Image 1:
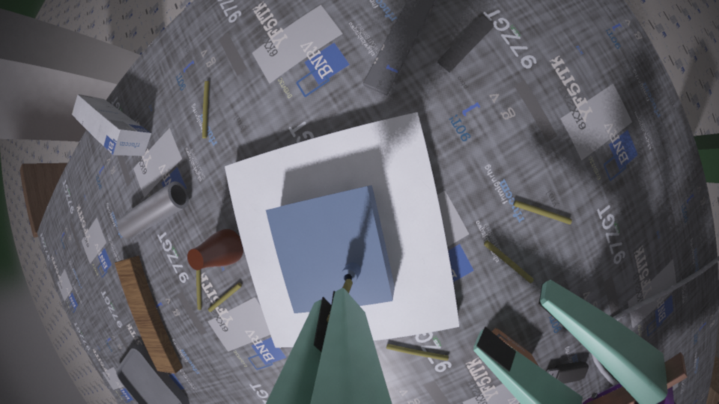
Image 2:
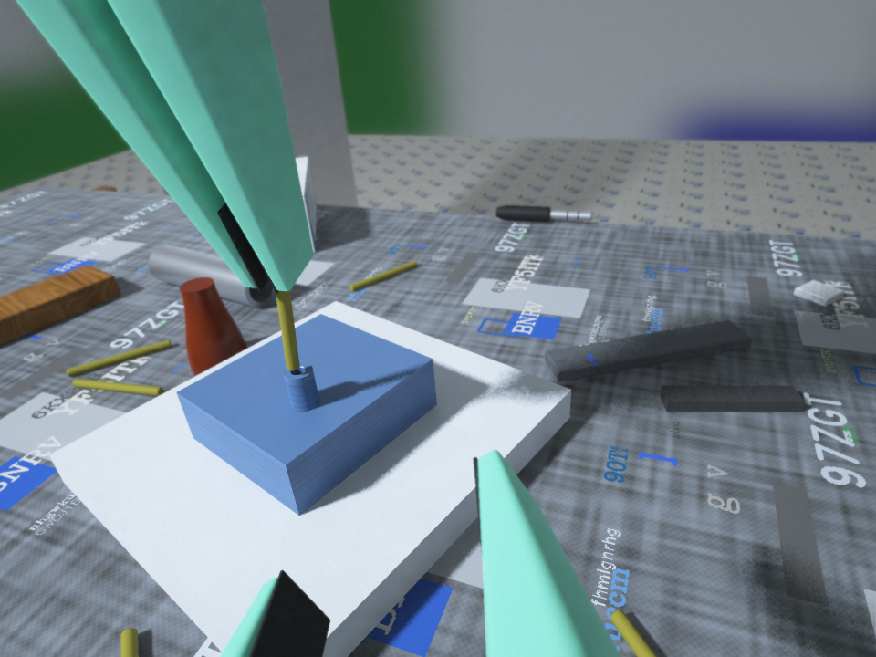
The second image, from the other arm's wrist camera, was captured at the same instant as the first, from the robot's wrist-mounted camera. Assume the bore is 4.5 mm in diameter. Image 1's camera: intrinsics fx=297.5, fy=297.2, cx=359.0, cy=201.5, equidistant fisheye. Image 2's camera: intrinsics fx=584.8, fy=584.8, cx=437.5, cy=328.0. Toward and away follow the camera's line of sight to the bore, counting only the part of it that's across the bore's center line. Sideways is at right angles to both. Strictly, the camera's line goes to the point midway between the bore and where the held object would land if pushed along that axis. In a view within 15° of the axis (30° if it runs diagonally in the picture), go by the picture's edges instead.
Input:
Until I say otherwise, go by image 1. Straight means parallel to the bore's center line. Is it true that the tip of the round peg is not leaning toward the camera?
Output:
Yes
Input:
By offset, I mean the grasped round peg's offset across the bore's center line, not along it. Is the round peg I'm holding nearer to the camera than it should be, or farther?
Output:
It's farther than it should be.
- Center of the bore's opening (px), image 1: (348, 277)
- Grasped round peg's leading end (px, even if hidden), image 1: (348, 282)
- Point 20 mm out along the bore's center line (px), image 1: (339, 292)
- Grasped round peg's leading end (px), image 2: (293, 367)
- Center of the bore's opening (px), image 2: (298, 370)
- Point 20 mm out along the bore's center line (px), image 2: (285, 317)
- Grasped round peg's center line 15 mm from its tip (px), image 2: (287, 328)
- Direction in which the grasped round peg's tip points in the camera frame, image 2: [-0.02, 0.85, 0.53]
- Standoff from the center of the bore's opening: 2.4 mm
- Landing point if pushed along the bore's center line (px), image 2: (294, 374)
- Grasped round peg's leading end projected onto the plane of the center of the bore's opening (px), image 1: (349, 280)
